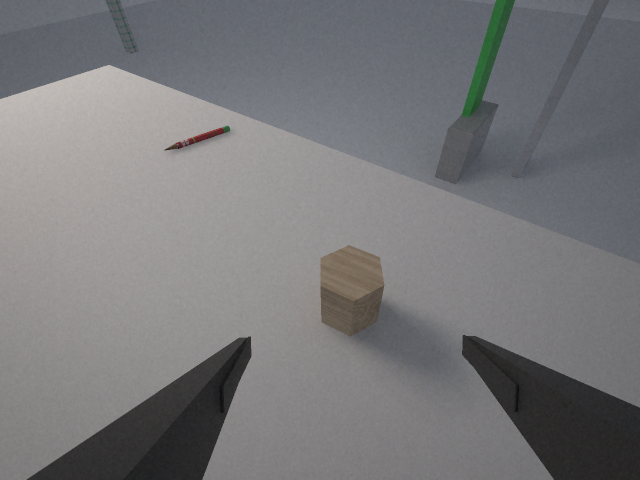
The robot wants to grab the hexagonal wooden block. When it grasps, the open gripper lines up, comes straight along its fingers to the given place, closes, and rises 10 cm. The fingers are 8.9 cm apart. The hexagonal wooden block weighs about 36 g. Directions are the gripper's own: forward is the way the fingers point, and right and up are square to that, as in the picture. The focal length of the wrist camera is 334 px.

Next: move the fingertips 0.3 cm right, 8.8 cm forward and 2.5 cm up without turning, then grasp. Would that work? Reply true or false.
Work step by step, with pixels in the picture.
Open fingertips: (281, 255) and (413, 254)
Their height above the table: 4.3 cm
Way in: clear.
The fingers overlap it by 0.6 cm from their tips.
Width at the pads: 3.9 cm
Once gripped, the pads press on it head-on.
Weight: about 36 g
Center of mass: (349, 290)
The pads can hold that.
Answer: true

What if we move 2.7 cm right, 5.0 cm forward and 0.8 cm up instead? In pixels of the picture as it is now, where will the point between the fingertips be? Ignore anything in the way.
(395, 294)

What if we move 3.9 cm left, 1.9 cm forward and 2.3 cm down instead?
(273, 375)
